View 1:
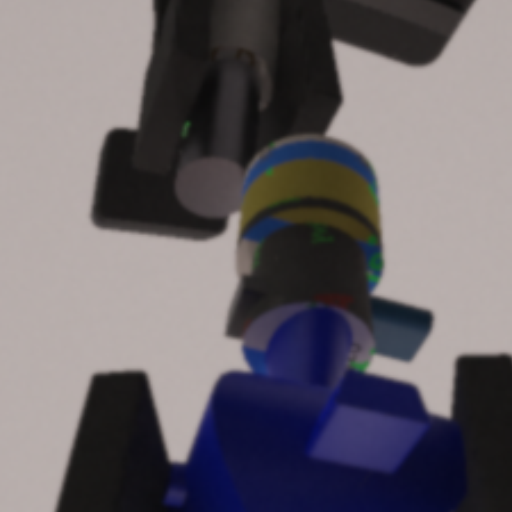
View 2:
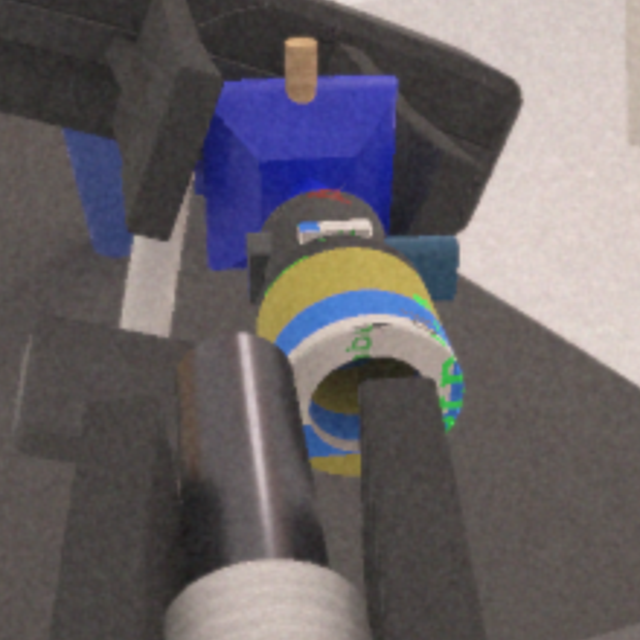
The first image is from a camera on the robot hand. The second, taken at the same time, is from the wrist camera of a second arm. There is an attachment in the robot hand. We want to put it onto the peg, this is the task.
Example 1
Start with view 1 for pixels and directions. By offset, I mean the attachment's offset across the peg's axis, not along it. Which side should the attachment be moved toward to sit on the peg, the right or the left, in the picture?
left
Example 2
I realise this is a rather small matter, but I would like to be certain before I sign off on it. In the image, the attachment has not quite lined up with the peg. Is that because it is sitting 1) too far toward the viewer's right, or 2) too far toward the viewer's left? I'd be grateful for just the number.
1
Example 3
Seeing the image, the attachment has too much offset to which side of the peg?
The right
